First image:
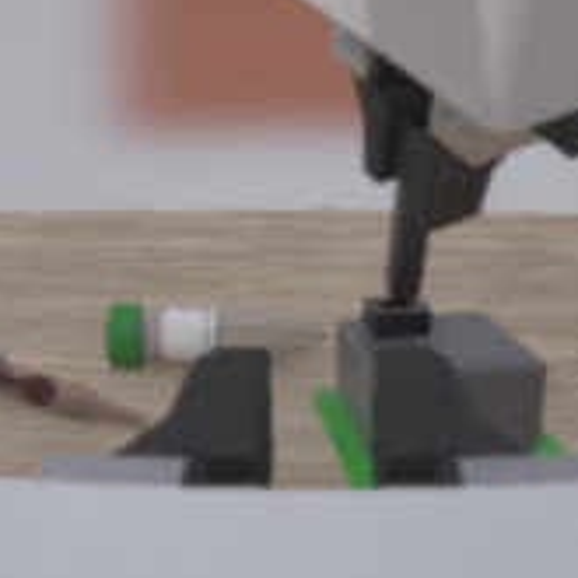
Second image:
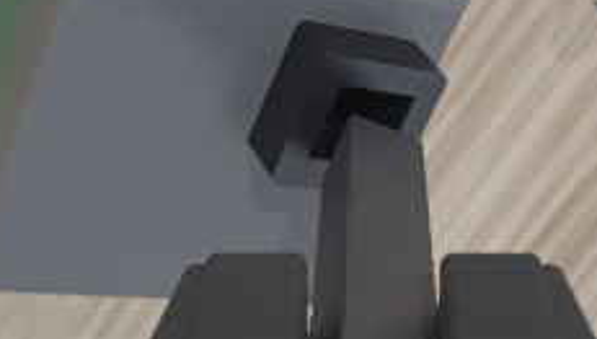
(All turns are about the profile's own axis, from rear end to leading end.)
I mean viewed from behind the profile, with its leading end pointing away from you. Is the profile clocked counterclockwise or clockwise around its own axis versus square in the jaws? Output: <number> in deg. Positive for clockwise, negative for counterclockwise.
23.0
